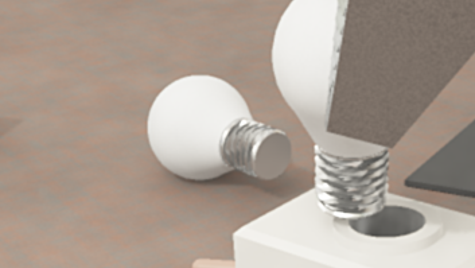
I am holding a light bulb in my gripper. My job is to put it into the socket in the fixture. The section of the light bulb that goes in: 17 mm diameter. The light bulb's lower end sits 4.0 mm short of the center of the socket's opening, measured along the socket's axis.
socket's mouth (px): [386, 221]
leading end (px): [350, 200]
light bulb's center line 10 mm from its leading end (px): [351, 164]
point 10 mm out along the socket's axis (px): [386, 181]
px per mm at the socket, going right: 4.4
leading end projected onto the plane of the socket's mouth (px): [351, 216]
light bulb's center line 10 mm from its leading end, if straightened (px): [349, 160]

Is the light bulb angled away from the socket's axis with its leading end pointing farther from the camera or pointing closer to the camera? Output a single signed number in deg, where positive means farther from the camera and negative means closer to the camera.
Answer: 9

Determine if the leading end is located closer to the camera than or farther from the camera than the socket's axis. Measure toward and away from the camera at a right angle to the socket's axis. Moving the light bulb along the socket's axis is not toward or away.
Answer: farther
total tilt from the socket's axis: 10°
